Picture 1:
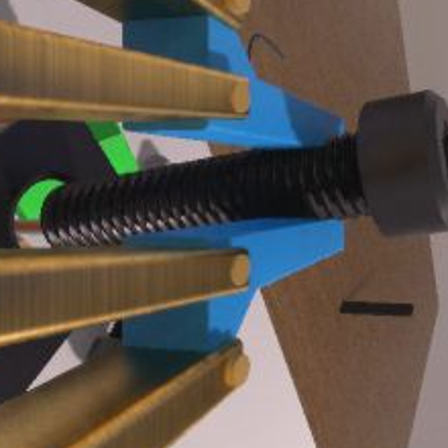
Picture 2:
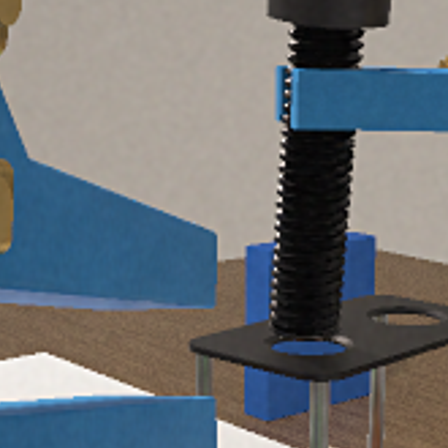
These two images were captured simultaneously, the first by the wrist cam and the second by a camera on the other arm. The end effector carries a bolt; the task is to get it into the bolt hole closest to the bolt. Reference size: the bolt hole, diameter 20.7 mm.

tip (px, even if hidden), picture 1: [72, 220]
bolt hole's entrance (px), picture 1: [55, 220]
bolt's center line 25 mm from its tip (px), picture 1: [156, 207]
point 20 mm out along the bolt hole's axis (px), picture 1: [123, 221]
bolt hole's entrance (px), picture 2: [308, 343]
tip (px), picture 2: [303, 329]
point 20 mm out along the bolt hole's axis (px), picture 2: [310, 270]
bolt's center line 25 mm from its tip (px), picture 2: [310, 241]
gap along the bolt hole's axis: 3.9 mm
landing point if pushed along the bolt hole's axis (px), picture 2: [303, 343]
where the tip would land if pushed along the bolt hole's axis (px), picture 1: [59, 220]
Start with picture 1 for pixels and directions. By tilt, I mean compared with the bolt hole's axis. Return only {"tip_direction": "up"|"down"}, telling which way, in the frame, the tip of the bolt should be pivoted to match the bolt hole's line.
{"tip_direction": "up"}
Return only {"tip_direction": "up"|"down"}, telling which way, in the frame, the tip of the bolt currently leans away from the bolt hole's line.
{"tip_direction": "down"}
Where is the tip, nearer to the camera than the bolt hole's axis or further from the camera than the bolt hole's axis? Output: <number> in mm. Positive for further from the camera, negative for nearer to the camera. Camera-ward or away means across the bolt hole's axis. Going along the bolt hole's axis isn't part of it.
1.4
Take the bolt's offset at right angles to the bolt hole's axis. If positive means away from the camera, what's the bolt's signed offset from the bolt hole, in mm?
+1.4 mm
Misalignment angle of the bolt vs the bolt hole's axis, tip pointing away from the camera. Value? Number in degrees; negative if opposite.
1.7
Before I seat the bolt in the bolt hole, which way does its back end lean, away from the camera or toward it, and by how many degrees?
Toward the camera, by 1.7 degrees.
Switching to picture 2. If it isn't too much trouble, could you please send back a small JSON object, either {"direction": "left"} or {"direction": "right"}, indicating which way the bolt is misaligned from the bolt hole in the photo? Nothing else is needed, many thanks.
{"direction": "left"}
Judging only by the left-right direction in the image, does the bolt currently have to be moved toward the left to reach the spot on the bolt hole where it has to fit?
No
